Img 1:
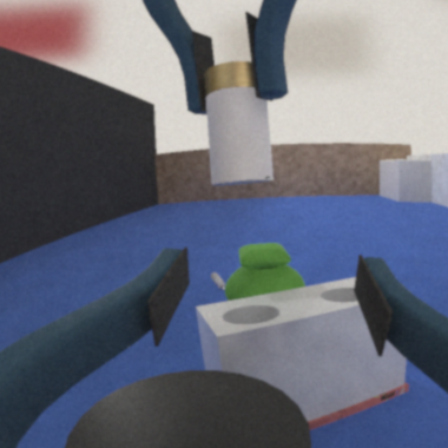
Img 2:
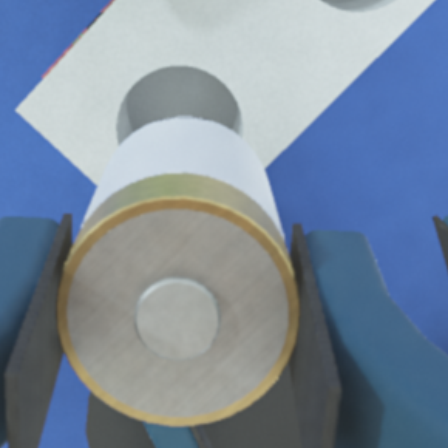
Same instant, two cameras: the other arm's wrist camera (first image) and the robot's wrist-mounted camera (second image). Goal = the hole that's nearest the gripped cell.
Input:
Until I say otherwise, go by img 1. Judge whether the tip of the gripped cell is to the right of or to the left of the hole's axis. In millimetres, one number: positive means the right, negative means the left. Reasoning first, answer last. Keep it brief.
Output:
Tip at (242, 182), hole at (251, 314)
Gap along the axis ≈ 58.2 mm
Pushed straight in, it lands at (254, 314)
Its miss has a component of 3.1 px to the right
Scale that way ≈ 2.22 px/mm
Offset = 3.1 / 2.22 = 1.4 mm
Answer: +1.4

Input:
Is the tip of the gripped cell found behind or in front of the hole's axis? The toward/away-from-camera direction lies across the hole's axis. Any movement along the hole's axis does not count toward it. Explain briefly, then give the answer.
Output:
Tip at (242, 182), hole at (251, 314)
Gap along the axis ≈ 58.2 mm
Pushed straight in, it lands at (254, 314)
Its miss has a component of 1.0 px toward the viewer
Scale that way ≈ 0.71 px/mm
Offset = 1.0 / 0.71 = 1.4 mm
Answer: In front
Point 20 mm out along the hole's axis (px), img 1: (247, 270)
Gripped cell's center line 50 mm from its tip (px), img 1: (234, 71)
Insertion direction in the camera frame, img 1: [0.08, 0.98, 0.21]
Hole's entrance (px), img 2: (179, 129)
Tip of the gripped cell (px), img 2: (184, 201)
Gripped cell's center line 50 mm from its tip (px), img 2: (177, 316)
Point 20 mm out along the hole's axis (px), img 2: (177, 148)
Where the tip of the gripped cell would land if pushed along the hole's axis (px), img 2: (188, 132)
